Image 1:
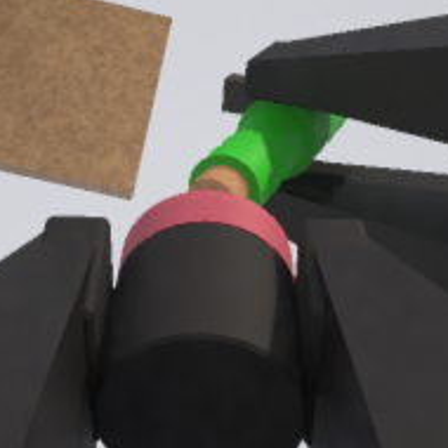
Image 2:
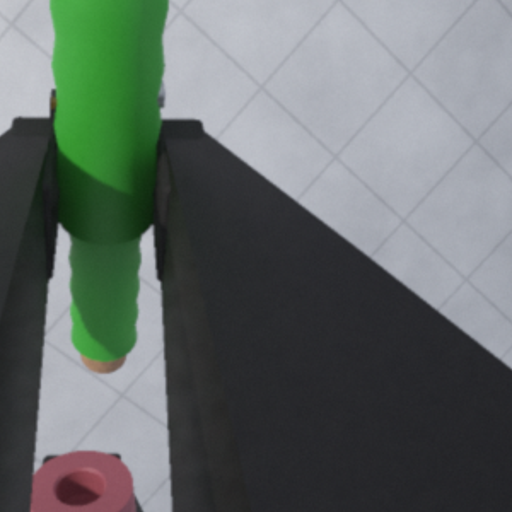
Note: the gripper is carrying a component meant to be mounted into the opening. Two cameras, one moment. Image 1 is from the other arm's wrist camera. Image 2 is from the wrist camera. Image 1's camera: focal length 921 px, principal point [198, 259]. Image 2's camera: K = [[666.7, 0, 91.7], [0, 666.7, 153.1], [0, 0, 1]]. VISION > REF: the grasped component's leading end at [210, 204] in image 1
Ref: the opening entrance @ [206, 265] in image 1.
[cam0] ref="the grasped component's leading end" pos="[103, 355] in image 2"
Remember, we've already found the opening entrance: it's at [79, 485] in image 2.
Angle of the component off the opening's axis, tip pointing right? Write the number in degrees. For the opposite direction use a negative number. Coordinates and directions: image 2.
-4
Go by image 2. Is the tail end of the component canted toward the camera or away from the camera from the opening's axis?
Toward
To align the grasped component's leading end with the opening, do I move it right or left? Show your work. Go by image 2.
Tip at [103, 355], opening at [79, 485]
Gap along the axis ≈ 24.5 mm
Pushed straight in, it lands at [116, 485]
Its miss has a component of 37.0 px right
Scale that way ≈ 5.87 px/mm
Offset = 37.0 / 5.87 = 6.3 mm
=> Left
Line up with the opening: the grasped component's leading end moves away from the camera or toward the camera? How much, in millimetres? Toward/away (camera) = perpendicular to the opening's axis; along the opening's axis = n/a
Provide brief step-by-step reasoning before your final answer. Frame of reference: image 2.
Image 2: tip at [103, 355], opening at [79, 485]
Image 1: tip at [210, 204], opening at [206, 265]
Let g be the gap along the axis, d the offset away from image 2's camera, and s the offset to the right in image 2
s ≈ 6.3 mm
In image 2 it looks 18.1 mm out along the axis: 0.77 g + 0.64 d - 0.02 s = 18.1
In image 1 it looks 0.2 mm across the axis (right is positive): -0.99 d - 0.12 s = 0.2
Solving: g = 24.5 mm, d = -1.0 mm
=> Away, 1.0 mm
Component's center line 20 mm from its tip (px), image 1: [257, 157]
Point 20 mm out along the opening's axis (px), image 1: [210, 177]
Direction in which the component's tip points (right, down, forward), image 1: [-0.37, 0.40, -0.84]
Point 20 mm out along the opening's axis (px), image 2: [67, 381]
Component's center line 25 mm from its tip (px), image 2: [105, 237]
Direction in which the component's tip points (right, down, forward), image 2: [0.00, 0.83, 0.55]
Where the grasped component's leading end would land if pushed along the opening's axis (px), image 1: [206, 313]
